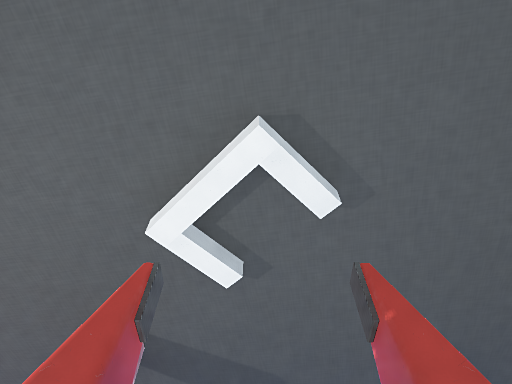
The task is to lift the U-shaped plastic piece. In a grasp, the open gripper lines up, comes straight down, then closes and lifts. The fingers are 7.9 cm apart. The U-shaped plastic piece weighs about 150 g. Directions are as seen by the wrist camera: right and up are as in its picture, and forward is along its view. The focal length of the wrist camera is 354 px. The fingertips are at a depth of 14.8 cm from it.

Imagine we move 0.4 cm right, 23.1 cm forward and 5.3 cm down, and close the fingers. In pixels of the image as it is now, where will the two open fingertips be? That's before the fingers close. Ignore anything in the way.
(223, 272) and (297, 272)

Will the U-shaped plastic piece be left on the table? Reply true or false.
true

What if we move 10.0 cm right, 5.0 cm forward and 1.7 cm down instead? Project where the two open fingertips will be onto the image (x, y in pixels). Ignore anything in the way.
(365, 283) and (506, 283)

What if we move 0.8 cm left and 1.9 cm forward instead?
(154, 263) and (322, 263)
